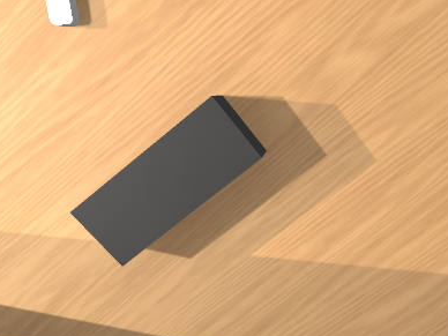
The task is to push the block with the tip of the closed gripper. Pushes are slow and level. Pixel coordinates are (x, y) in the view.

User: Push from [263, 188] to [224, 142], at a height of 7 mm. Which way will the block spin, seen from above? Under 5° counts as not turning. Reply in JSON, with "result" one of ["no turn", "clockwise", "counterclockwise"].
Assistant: {"result": "counterclockwise"}
